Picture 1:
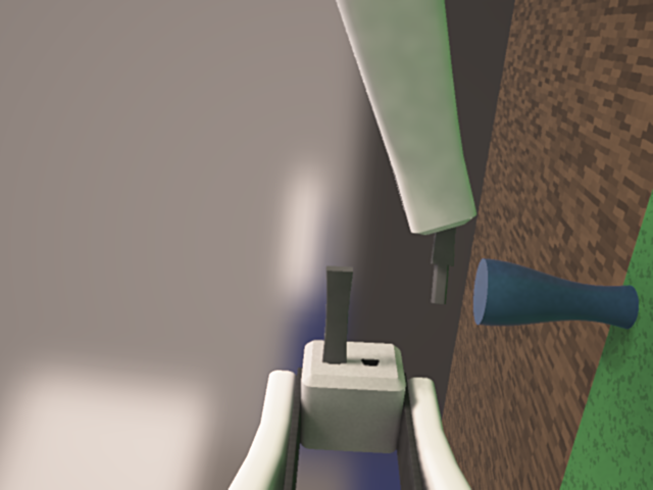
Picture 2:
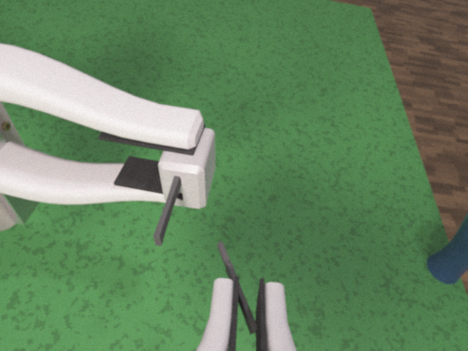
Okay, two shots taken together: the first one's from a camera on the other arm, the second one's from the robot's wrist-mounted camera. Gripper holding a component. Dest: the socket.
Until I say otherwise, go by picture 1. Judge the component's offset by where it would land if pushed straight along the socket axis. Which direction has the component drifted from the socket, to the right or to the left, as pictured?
It has drifted to the right.
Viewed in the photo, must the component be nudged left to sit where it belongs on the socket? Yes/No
Yes
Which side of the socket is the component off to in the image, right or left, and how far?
Right, 15.6 mm
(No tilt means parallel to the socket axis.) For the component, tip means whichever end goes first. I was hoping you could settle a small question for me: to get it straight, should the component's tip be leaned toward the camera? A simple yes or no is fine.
No
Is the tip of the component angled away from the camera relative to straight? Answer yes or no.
no
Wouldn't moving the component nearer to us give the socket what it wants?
Yes
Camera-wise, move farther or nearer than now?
Nearer
